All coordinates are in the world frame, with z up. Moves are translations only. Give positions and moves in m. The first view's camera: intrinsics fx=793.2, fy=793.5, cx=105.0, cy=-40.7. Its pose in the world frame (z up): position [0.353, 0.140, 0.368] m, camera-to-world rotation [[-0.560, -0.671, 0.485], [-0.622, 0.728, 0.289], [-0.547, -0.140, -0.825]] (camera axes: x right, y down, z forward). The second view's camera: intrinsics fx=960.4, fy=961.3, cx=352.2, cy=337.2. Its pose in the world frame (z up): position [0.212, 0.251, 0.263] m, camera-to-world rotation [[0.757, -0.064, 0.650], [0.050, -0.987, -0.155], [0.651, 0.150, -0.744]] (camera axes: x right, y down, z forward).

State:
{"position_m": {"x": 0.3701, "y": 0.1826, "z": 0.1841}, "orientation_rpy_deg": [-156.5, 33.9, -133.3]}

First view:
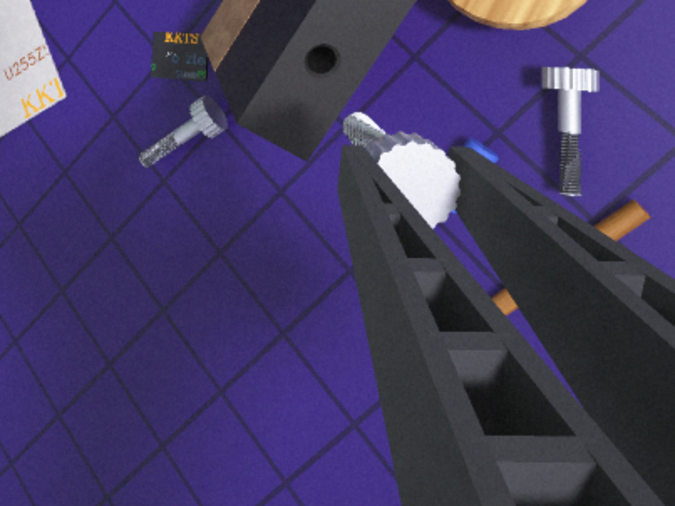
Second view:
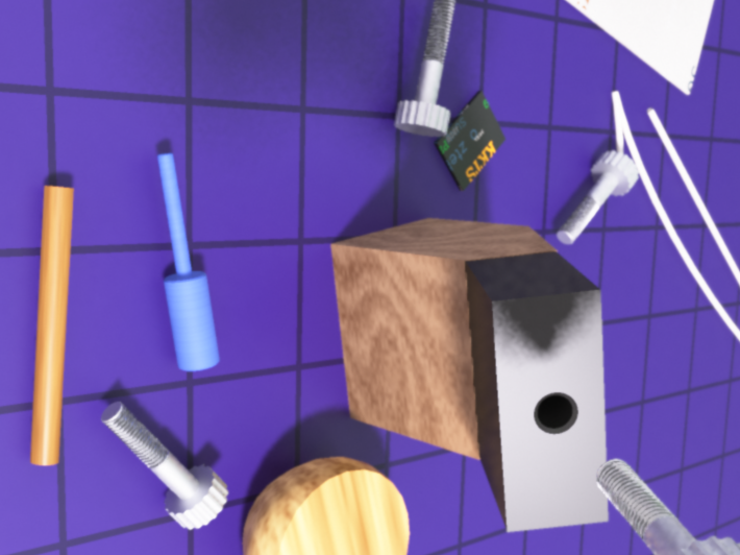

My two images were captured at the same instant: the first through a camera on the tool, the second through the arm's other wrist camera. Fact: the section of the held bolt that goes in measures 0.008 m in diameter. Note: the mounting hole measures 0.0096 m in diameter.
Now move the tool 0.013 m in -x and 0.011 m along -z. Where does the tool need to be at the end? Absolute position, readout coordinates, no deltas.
{"x": 0.3571, "y": 0.1826, "z": 0.1731}
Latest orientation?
[-156.5, 33.9, -133.3]
